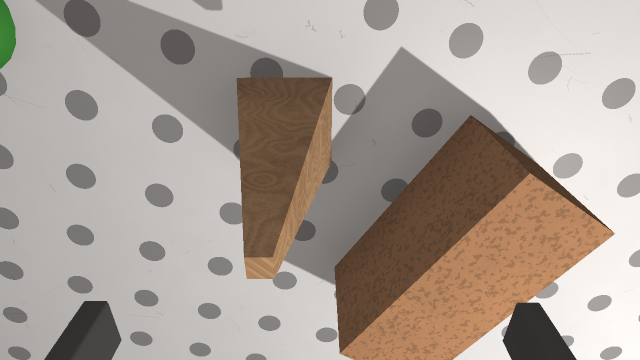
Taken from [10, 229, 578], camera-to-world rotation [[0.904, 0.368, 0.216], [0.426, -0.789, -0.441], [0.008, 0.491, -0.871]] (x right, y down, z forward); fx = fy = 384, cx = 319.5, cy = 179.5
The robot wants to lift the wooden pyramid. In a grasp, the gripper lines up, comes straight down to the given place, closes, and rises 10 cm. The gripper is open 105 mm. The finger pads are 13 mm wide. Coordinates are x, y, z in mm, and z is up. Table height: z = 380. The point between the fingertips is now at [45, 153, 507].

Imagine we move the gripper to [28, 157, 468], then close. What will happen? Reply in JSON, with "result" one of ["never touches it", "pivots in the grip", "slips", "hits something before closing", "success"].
{"result": "success"}
